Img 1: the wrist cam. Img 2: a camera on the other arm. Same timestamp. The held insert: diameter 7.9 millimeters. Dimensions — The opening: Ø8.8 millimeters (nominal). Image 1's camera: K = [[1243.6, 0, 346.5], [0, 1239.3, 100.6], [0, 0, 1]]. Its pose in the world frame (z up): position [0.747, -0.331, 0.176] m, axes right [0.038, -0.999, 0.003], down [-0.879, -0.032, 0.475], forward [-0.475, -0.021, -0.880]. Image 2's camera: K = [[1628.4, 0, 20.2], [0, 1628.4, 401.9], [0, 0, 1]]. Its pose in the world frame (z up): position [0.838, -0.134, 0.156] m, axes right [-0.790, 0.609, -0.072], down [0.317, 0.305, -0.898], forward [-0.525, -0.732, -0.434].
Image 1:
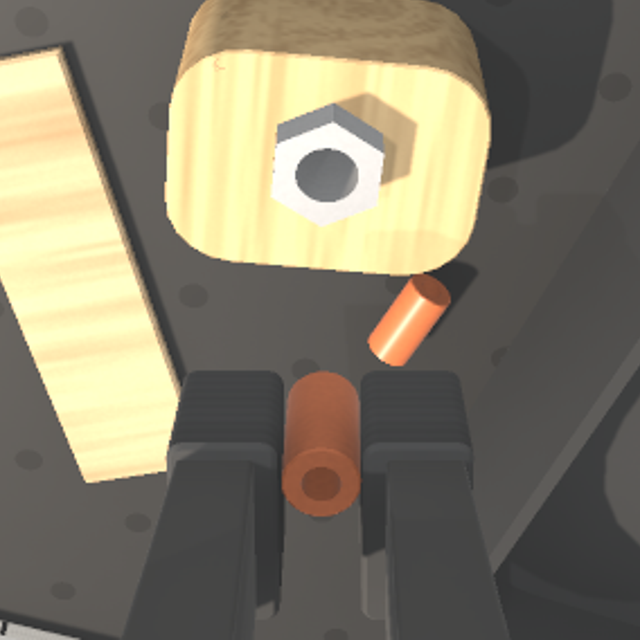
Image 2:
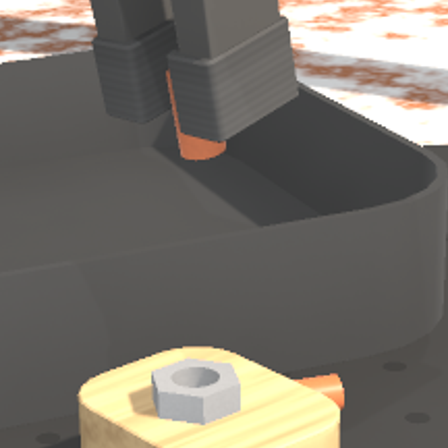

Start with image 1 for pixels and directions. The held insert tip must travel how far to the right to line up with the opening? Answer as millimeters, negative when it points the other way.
-0.1

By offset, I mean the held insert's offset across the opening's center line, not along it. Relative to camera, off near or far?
Far

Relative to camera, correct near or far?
Near

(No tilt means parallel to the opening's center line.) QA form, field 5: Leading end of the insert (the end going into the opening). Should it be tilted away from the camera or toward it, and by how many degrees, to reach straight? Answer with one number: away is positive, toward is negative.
-11°

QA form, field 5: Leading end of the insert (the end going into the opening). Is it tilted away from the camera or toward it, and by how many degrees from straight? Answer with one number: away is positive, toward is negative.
11°
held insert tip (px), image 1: (323, 403)
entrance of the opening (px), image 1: (327, 175)
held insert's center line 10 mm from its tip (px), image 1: (321, 455)
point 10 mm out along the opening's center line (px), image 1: (326, 215)
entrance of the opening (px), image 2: (195, 377)
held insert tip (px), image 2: (203, 149)
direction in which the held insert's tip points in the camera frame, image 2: [0.22, 0.82, 0.53]
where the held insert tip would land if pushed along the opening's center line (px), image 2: (208, 371)
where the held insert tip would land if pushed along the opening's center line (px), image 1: (327, 196)
